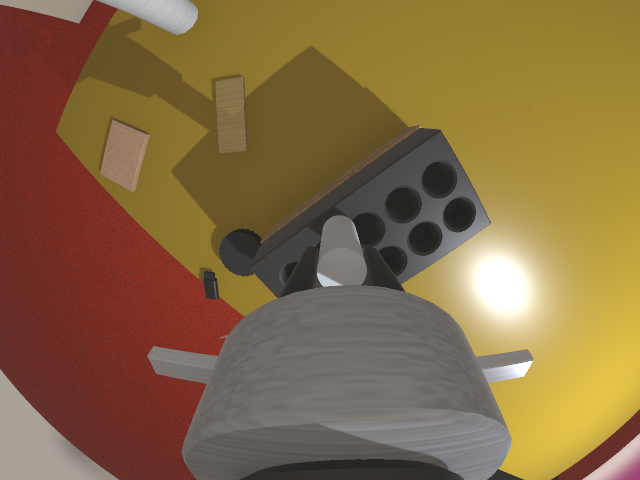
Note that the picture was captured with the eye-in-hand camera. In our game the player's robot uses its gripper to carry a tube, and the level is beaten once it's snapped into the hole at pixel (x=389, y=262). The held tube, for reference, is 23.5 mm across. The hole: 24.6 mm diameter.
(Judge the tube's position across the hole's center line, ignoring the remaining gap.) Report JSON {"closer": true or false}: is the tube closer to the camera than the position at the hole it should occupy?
{"closer": true}
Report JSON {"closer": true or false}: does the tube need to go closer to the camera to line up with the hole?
{"closer": false}
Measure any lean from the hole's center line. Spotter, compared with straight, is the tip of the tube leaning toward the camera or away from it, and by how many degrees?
Away from the camera, 6°
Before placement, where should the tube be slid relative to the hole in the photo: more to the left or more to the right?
It should be slid more to the right.
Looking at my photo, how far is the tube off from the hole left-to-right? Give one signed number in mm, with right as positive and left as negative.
-31 mm
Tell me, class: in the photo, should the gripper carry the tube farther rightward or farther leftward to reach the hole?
It should carry it farther rightward.
